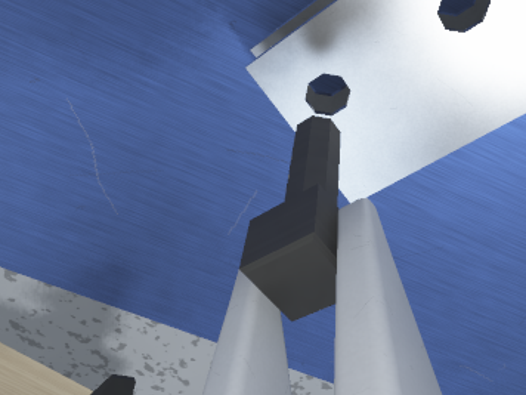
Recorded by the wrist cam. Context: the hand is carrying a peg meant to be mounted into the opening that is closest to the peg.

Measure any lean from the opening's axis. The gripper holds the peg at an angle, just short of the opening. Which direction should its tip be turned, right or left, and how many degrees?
Left, 2.0 degrees

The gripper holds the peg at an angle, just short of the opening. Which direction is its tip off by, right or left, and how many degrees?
Right, 2.0 degrees

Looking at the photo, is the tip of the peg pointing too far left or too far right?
It's pointing too far right.

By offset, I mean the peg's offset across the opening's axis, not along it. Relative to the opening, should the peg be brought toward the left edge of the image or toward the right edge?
It should be brought toward the right edge.

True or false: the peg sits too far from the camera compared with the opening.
False

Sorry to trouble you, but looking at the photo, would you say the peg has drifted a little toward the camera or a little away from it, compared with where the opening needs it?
toward

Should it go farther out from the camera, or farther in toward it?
Farther out from the camera, 4.2 mm.
